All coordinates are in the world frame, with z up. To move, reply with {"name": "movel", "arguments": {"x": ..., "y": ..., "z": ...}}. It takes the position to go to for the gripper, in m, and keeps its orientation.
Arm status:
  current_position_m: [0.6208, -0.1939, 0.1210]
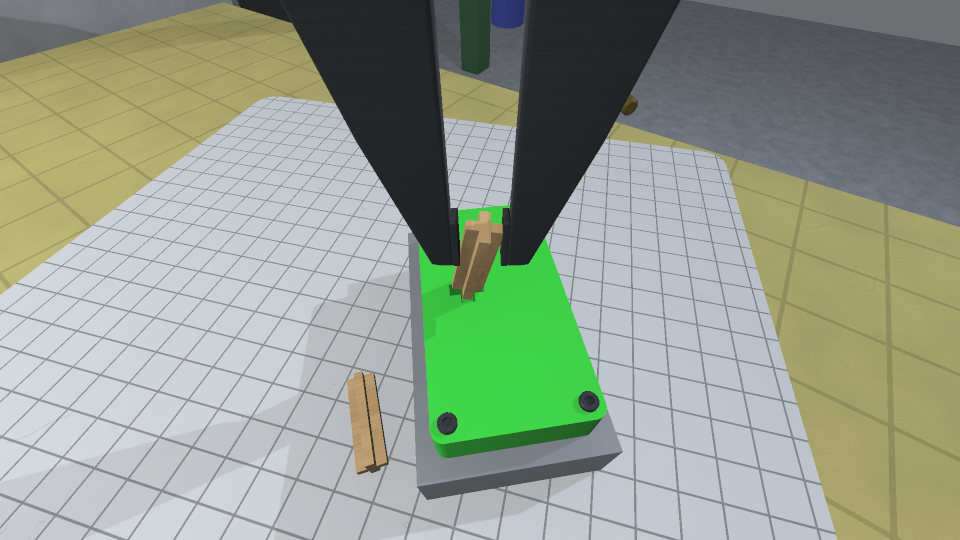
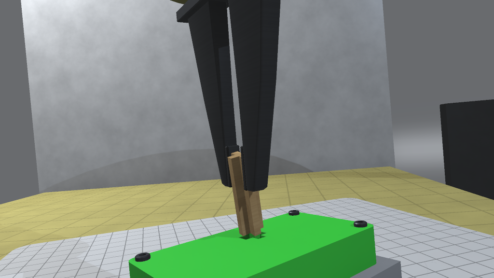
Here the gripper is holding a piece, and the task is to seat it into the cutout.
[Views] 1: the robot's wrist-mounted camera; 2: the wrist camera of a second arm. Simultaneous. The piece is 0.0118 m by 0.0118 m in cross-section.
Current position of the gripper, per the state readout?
[0.6208, -0.1939, 0.1210]
